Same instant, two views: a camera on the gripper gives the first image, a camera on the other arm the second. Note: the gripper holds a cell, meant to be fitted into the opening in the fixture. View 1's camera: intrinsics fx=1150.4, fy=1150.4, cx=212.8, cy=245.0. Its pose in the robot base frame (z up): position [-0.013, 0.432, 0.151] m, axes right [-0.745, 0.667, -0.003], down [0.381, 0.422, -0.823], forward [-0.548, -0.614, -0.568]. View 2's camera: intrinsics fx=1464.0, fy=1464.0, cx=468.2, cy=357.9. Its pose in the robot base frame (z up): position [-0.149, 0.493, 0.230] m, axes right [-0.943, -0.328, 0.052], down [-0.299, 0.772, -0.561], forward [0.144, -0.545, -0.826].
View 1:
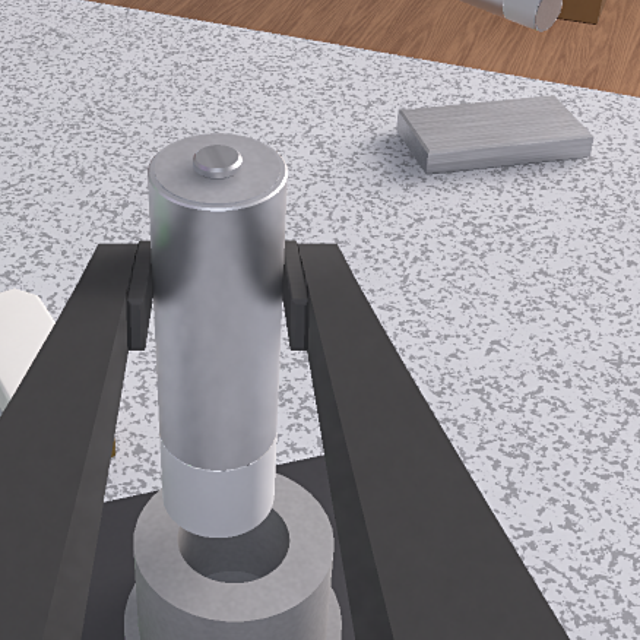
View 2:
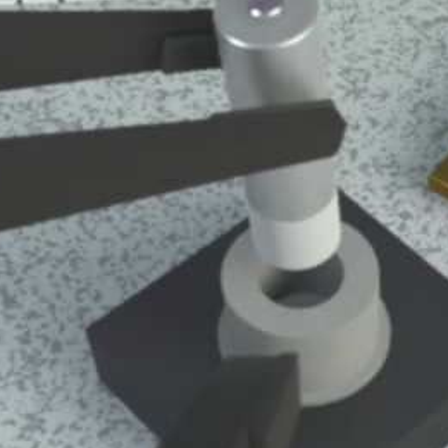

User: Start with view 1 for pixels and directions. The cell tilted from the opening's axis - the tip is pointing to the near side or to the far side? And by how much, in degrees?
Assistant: far side, 2.4°
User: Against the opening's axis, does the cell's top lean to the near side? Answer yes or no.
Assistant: yes
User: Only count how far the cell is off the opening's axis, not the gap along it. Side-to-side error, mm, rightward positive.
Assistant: -2 mm
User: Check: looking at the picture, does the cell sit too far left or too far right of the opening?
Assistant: Too far left
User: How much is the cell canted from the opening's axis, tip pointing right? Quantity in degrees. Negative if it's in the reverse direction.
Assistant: 0.1
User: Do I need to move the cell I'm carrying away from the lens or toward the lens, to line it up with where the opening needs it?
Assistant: I need to move it toward the lens.
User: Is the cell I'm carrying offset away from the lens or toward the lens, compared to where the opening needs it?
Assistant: It's offset away from the lens.
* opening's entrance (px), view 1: (233, 537)
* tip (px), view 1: (218, 495)
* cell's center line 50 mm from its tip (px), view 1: (217, 167)
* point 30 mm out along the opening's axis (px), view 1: (235, 362)
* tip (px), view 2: (297, 236)
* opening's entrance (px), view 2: (300, 273)
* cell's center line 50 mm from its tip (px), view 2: (266, 8)
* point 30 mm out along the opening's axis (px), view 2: (291, 151)
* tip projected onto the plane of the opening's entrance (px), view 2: (299, 263)
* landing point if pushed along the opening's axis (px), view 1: (218, 533)
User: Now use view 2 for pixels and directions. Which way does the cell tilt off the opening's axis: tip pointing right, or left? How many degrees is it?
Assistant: right, 2.3°
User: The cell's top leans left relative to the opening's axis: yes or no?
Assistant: yes
